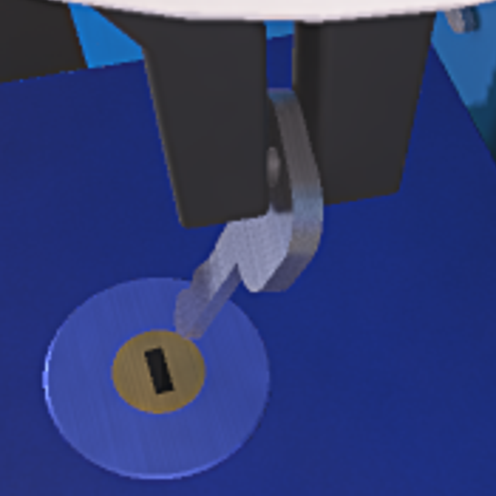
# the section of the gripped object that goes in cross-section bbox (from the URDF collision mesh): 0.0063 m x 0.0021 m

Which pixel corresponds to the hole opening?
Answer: (158, 370)
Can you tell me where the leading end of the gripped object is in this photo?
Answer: (182, 324)
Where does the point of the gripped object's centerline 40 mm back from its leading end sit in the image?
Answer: (276, 181)
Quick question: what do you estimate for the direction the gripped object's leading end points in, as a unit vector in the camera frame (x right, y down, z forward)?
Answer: [-0.30, 0.50, 0.81]
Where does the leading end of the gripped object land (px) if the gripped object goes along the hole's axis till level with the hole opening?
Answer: (181, 352)
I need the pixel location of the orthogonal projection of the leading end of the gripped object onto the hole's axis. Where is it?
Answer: (159, 343)
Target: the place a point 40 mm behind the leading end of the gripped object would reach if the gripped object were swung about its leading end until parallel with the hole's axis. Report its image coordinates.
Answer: (192, 124)
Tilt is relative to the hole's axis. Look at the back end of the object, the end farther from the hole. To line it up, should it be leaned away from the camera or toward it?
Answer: Away
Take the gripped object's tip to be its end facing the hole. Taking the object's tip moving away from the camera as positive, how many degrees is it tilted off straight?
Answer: 9°
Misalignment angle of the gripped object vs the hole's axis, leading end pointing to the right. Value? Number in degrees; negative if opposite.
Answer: -13
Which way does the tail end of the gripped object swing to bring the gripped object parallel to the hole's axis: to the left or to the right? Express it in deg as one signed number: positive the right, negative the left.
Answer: -13
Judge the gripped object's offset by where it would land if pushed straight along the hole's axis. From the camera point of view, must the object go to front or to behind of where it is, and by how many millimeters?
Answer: To front, 2.8 mm
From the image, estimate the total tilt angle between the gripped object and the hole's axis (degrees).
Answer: 15°
